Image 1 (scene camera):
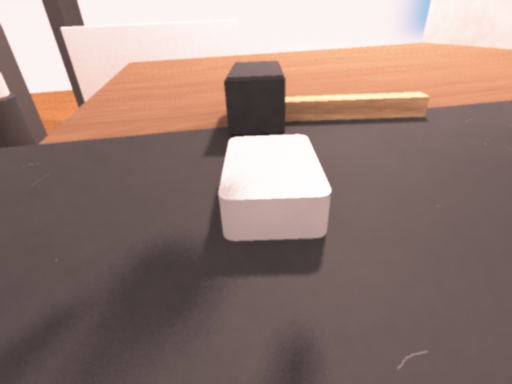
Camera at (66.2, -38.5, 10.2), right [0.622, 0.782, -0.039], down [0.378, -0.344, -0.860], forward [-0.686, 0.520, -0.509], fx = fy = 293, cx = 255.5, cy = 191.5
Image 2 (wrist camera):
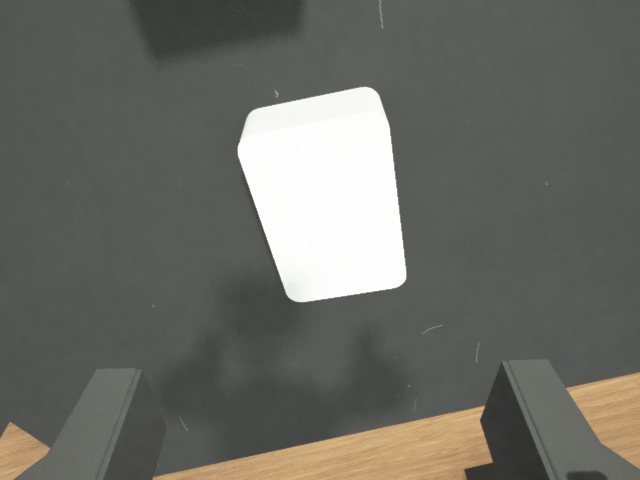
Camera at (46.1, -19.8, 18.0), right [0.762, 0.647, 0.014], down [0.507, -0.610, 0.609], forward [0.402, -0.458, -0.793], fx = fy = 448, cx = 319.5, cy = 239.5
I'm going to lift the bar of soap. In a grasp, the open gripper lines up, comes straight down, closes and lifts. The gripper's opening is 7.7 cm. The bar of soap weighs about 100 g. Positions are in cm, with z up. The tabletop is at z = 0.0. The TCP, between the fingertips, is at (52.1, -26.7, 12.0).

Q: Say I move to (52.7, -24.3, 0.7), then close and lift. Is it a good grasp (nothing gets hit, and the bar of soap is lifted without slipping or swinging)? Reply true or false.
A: false

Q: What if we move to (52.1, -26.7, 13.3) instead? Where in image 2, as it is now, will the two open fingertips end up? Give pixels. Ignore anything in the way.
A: (139, 453) and (508, 445)
